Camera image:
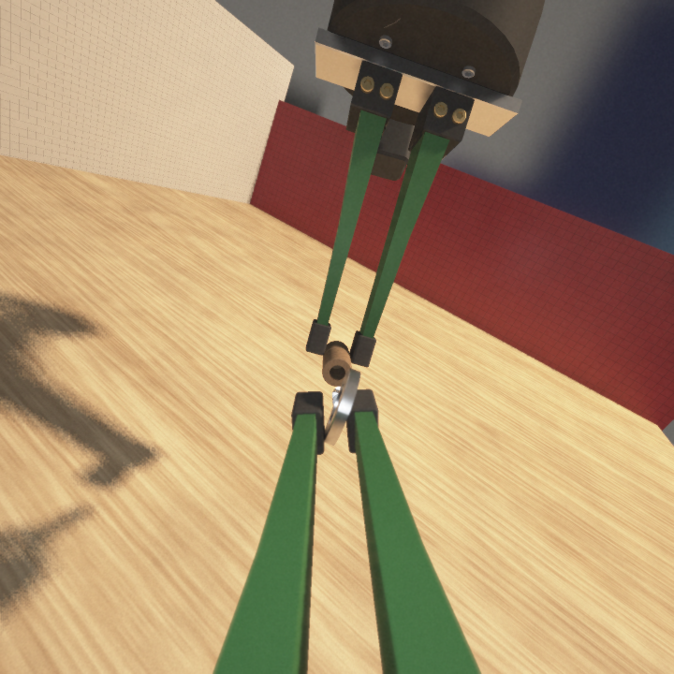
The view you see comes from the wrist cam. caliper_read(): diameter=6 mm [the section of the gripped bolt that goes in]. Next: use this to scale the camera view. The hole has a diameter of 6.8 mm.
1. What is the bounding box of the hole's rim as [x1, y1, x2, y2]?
[329, 365, 345, 380]

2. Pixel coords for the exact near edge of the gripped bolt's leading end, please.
[338, 386]

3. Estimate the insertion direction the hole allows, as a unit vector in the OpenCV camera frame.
[-0.02, -0.26, 0.97]

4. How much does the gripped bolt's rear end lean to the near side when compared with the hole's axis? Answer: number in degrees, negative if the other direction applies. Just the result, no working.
17

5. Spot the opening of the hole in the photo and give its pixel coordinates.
[337, 372]

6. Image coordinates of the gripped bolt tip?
[339, 394]

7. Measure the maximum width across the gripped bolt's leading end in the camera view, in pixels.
14 px

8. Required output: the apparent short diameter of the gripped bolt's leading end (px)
14 px

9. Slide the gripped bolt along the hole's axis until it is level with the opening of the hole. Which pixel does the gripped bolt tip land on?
[338, 384]

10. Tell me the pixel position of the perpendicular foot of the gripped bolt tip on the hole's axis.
[338, 381]

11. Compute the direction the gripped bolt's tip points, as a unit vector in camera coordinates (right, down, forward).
[-0.01, 0.03, 1.00]

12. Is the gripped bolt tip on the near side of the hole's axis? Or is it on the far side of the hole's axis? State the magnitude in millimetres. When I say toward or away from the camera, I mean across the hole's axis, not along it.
far side, 5.3 mm

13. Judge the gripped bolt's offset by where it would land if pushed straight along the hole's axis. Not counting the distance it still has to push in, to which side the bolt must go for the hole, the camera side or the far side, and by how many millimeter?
To the camera side, 5.3 mm.

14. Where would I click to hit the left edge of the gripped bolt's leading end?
[332, 394]

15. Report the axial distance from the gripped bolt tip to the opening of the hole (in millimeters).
10.0 mm
